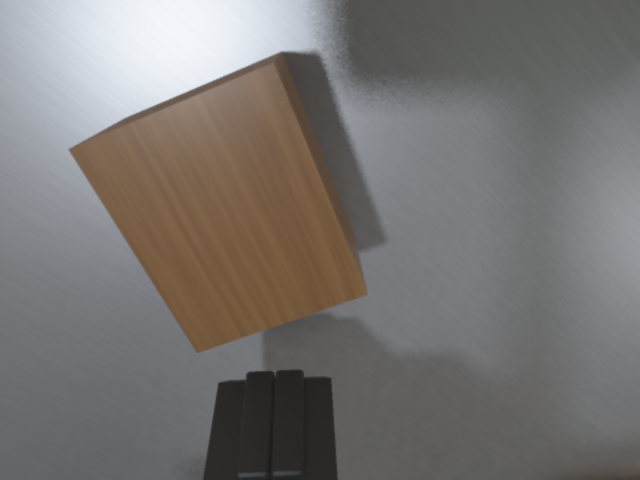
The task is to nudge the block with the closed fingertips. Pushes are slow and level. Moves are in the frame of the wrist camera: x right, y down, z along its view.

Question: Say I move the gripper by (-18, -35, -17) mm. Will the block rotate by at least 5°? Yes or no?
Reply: Yes

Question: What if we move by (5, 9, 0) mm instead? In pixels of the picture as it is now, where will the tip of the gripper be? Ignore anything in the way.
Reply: (298, 436)
